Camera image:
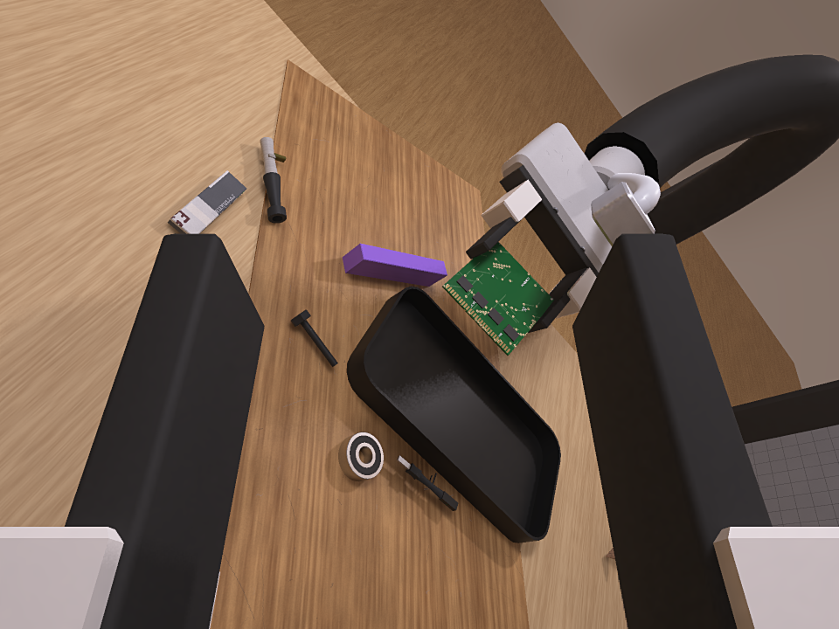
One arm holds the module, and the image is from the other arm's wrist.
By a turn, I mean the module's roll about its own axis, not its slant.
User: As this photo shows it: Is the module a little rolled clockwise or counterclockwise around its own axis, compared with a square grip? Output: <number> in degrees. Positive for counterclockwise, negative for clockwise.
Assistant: +11.8

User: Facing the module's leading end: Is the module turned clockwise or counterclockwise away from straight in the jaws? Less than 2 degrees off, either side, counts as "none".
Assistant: Counterclockwise

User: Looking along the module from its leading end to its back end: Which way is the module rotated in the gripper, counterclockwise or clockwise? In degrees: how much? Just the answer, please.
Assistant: Counterclockwise, 11.8 degrees

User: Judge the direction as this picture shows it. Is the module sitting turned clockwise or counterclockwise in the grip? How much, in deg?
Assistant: Counterclockwise, 11.8 degrees
